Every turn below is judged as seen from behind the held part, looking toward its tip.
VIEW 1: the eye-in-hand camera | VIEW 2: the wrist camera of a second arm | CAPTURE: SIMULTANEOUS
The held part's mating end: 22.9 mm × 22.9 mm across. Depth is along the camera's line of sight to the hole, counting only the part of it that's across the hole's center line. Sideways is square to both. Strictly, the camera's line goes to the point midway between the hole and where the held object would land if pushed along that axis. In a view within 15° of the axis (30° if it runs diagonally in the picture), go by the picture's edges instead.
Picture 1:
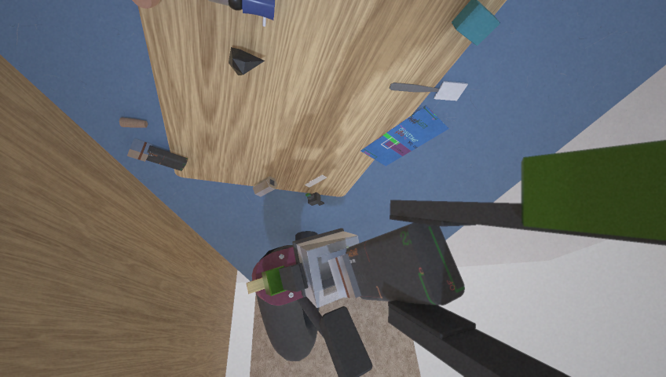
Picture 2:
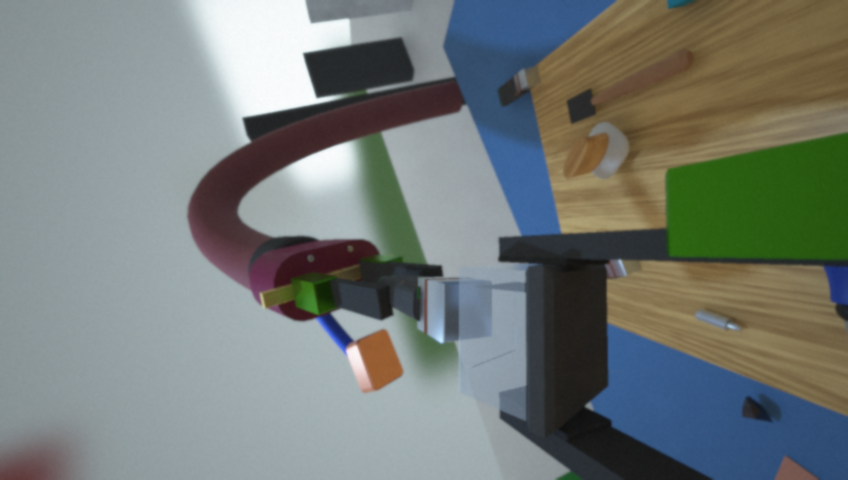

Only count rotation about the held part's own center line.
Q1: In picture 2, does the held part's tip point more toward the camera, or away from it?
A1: Toward
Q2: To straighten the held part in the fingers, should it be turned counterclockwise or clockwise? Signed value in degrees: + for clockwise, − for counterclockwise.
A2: 14
